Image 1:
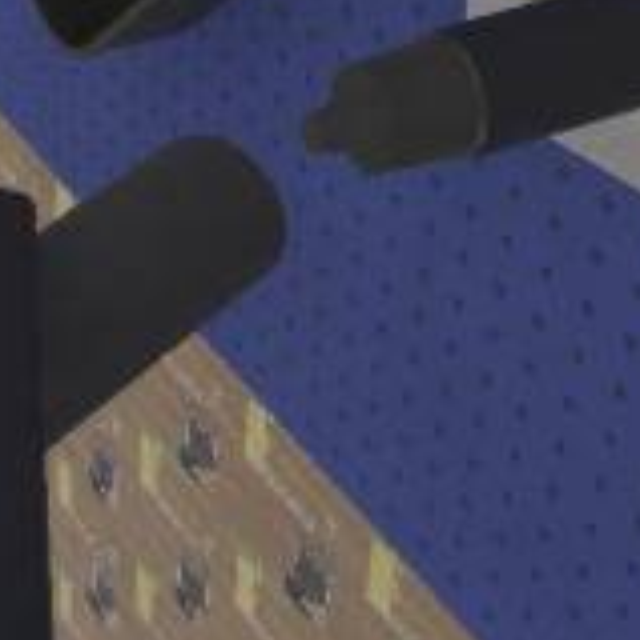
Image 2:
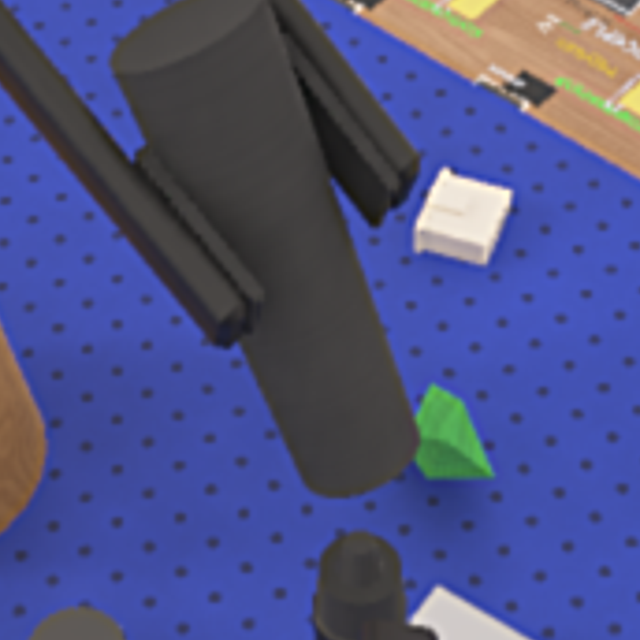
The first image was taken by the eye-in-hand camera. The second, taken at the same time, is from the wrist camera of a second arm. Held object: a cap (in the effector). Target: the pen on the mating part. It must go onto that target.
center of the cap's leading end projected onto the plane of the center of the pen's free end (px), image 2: (360, 514)
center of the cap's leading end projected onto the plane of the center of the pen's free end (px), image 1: (323, 176)

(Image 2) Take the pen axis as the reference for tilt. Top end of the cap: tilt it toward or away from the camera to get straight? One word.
toward
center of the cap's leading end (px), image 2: (360, 456)
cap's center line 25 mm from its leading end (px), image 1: (63, 322)
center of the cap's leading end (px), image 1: (218, 207)
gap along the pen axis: 12 mm
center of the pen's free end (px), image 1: (310, 134)
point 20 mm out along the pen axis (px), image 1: (139, 183)
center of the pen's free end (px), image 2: (360, 541)
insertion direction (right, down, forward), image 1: [0.91, -0.25, 0.32]

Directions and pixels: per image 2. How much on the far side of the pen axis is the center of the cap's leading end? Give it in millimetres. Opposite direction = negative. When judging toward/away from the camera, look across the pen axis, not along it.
5

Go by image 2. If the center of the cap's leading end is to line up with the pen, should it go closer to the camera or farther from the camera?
closer
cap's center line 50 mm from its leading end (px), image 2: (194, 48)

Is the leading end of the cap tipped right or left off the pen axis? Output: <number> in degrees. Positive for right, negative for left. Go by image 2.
19
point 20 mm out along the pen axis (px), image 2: (360, 446)
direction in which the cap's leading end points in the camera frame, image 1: [0.66, -0.41, 0.63]

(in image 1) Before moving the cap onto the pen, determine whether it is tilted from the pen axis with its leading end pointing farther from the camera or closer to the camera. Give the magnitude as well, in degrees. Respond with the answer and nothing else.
farther, 20°

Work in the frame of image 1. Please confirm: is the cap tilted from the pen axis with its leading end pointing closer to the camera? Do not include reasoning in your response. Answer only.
no

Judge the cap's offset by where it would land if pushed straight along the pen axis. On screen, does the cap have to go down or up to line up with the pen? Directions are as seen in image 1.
Up

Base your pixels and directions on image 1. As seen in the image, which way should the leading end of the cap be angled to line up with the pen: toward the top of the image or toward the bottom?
bottom

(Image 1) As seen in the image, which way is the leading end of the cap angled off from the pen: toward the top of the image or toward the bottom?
top
